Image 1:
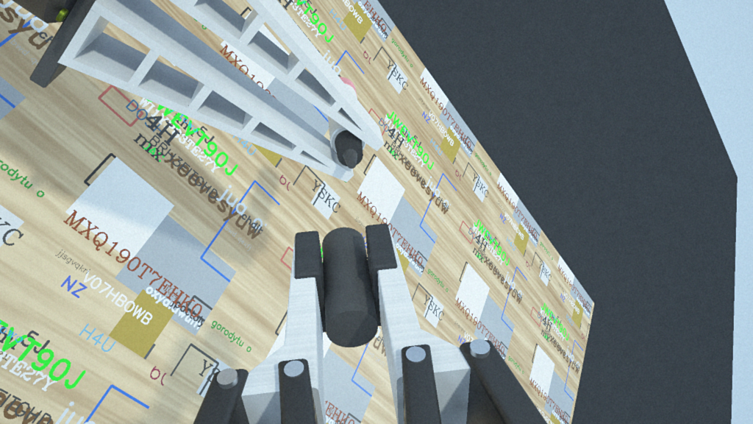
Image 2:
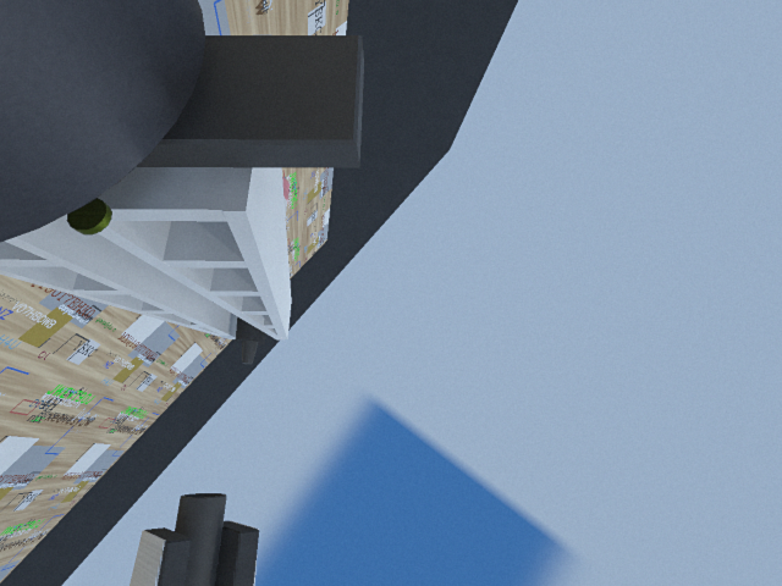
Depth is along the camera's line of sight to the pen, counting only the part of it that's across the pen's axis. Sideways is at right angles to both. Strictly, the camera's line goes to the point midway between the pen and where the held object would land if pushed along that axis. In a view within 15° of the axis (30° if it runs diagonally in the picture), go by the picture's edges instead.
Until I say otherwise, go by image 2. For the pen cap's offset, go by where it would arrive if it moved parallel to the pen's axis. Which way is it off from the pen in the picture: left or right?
Left

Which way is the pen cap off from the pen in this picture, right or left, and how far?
Left, 8.3 mm

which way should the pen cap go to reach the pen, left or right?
right
